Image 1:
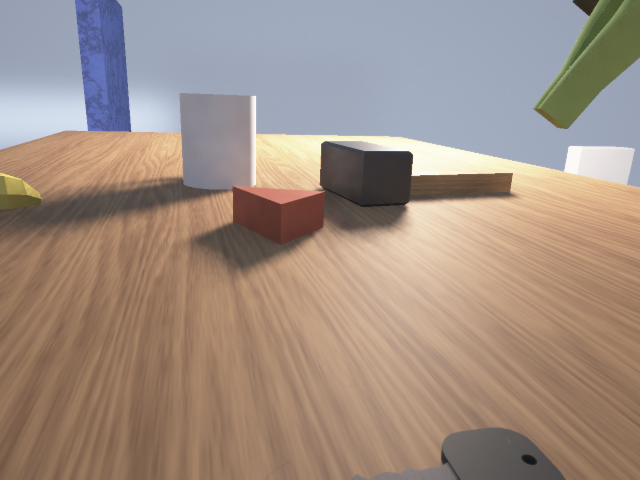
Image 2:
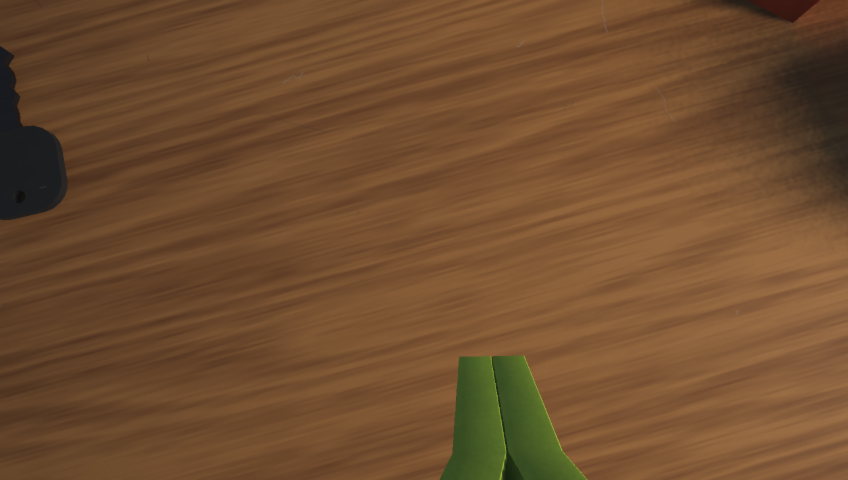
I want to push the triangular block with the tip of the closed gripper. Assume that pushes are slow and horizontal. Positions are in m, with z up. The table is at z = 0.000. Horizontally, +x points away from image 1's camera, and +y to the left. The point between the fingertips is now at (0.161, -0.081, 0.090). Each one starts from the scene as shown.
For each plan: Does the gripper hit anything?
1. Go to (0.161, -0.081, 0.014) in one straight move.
No.
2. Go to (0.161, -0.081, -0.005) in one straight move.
Yes.
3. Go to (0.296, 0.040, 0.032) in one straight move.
No.
